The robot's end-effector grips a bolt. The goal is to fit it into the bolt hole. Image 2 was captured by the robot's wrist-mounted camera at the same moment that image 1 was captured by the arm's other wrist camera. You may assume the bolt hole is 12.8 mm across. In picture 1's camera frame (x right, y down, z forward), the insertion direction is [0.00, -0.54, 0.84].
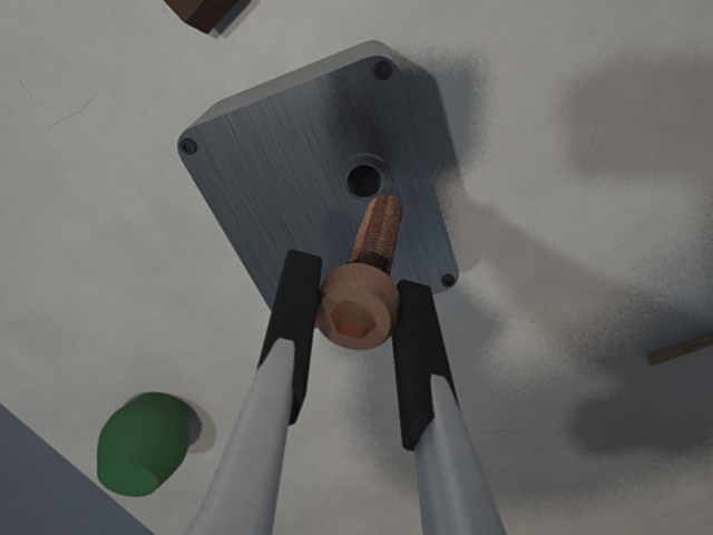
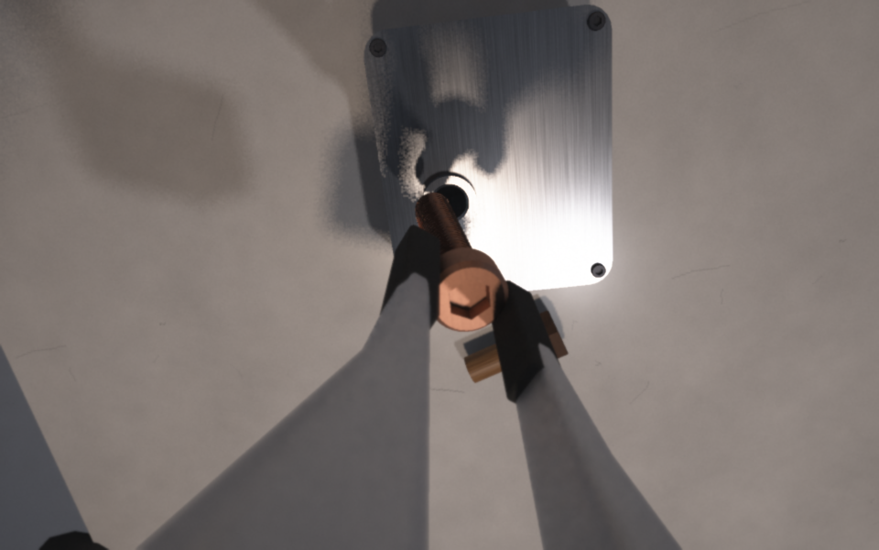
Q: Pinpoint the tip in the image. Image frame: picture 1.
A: (385, 210)
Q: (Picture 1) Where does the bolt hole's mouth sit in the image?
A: (364, 182)
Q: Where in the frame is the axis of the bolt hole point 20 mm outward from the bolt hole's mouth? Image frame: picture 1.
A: (365, 205)
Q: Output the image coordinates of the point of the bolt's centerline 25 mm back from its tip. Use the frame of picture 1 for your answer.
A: (375, 243)
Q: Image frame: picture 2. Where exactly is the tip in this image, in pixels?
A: (432, 208)
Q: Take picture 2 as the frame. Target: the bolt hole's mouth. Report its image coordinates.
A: (449, 203)
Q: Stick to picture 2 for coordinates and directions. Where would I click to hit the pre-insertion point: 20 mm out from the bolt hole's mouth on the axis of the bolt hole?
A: (450, 217)
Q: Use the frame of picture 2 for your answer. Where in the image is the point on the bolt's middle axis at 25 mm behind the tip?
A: (443, 237)
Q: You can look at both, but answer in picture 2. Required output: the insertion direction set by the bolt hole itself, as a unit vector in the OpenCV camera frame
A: [0.00, -0.35, 0.94]
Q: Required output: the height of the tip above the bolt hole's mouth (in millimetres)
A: 20.7 mm
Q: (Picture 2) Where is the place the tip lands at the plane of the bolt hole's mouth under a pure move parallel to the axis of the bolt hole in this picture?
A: (432, 195)
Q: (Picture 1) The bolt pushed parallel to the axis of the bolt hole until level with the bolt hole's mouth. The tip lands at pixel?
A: (382, 186)
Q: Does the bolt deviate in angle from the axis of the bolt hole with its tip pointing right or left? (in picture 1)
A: right
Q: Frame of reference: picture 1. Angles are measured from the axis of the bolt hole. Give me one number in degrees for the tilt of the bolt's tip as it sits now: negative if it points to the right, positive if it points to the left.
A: -9°
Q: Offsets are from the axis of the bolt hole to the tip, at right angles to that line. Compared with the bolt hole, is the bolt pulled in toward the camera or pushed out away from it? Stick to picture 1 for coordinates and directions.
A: Pushed out
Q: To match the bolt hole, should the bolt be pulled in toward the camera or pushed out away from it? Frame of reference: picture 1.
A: Pulled in
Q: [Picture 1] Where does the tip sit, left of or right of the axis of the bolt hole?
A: right
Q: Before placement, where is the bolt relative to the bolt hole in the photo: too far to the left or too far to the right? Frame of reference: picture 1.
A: It's too far to the right.
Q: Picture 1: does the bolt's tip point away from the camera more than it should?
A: yes
